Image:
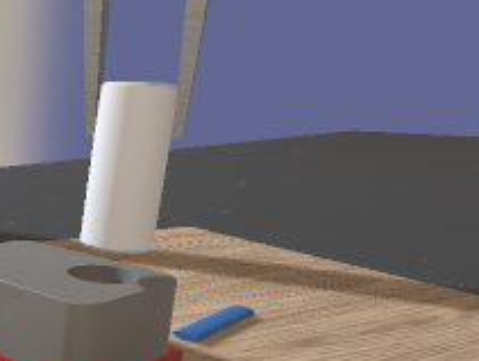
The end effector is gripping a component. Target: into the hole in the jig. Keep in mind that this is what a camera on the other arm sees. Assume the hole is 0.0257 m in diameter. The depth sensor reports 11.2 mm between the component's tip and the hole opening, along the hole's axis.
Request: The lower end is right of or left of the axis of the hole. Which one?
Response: Right
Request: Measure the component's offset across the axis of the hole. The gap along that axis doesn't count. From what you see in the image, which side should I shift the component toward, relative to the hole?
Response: The left
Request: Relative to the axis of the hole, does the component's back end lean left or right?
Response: Right
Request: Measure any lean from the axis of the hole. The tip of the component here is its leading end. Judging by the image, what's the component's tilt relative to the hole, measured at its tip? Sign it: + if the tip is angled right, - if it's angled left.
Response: -2°
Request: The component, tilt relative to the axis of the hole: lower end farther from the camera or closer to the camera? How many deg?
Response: Closer, 2°
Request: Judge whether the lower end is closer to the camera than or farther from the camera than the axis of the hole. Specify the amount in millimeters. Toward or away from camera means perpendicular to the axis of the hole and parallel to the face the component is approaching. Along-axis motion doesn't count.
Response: Can't tell exactly from this view: somewhere between 4.0 mm closer and 10.0 mm farther. I'd look again from closer, or from another side.
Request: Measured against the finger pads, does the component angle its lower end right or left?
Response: Left
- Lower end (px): (115, 246)
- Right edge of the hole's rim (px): (138, 277)
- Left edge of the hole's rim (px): (67, 270)
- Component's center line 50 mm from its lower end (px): (136, 105)
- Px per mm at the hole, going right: 2.8
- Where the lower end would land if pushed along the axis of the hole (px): (112, 275)
